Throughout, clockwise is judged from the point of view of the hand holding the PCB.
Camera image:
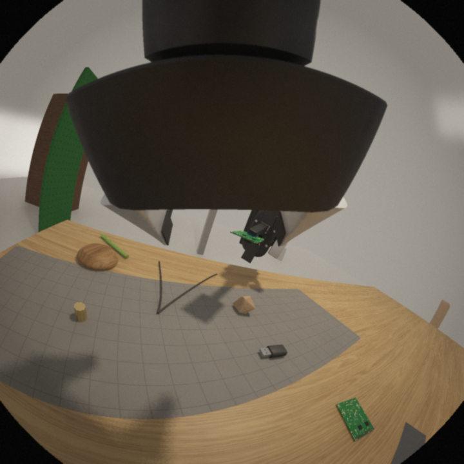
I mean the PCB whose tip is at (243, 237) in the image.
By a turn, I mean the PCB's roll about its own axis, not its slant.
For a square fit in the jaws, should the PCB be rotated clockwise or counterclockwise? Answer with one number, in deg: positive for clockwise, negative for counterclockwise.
-8.5
